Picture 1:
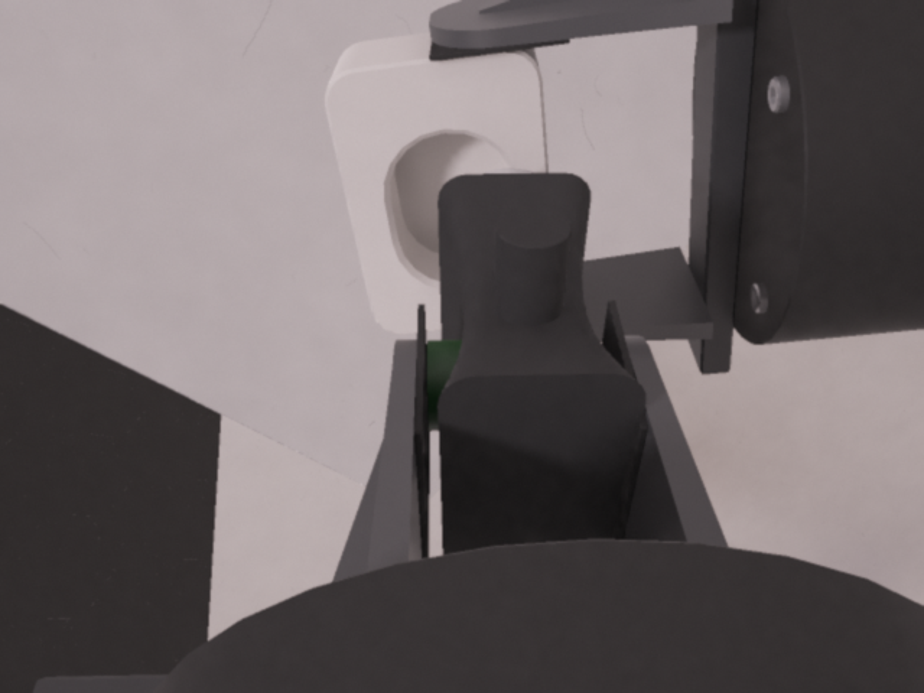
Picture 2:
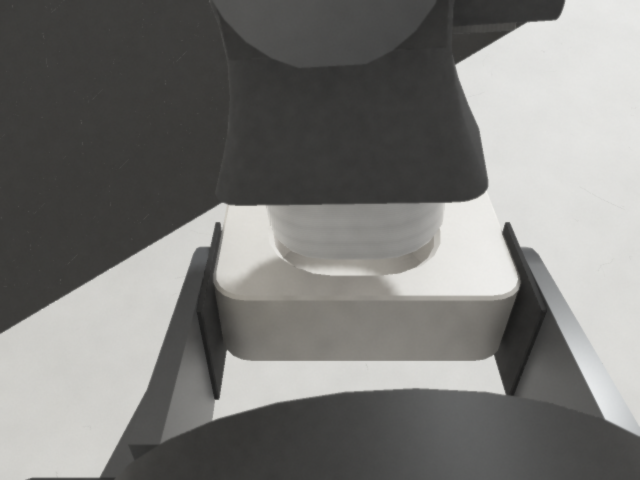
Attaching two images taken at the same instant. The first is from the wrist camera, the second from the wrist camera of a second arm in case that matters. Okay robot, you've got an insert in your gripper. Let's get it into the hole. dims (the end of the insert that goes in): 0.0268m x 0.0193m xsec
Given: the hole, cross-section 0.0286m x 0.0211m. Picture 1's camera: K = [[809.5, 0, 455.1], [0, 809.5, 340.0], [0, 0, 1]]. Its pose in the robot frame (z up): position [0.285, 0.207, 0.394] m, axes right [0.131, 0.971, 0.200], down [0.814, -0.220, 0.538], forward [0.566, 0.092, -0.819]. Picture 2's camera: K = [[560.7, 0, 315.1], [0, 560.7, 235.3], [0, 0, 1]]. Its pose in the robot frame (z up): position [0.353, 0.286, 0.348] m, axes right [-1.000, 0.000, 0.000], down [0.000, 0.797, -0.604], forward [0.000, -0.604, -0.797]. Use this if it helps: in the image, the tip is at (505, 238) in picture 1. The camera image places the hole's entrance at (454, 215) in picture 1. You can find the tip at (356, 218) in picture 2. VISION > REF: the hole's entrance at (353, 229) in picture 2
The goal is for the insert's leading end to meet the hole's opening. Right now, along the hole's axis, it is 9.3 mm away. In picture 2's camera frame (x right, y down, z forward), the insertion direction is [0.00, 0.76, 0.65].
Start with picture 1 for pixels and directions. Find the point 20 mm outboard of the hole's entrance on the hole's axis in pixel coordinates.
(453, 274)
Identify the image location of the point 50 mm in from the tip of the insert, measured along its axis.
(533, 485)
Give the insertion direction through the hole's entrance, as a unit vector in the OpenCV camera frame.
[0.01, -0.57, 0.82]
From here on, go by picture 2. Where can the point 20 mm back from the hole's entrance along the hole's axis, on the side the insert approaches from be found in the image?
(359, 130)
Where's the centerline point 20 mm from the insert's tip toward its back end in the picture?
(345, 102)
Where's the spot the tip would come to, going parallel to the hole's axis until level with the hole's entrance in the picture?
(353, 261)
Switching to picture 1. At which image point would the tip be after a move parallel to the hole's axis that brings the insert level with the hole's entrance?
(503, 212)
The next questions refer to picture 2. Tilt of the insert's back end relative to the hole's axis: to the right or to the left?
Left
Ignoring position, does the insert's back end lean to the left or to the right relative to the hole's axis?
Left
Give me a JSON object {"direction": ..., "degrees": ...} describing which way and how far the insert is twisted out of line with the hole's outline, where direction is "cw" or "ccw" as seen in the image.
{"direction": "cw", "degrees": 7}
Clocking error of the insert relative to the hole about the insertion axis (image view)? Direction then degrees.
CW 7 deg
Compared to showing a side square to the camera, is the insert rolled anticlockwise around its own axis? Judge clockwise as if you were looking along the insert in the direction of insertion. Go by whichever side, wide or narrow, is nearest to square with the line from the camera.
No
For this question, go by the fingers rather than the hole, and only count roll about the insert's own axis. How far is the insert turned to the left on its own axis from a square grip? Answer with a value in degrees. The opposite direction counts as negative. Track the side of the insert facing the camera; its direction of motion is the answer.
0
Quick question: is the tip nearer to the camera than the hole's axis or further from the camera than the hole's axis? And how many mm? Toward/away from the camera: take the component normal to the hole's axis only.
Nearer, 8.3 mm
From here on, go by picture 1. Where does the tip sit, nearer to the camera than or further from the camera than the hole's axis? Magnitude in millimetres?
Nearer, 0.1 mm
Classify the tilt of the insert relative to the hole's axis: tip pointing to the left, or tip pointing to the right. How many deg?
Left, 1 degree
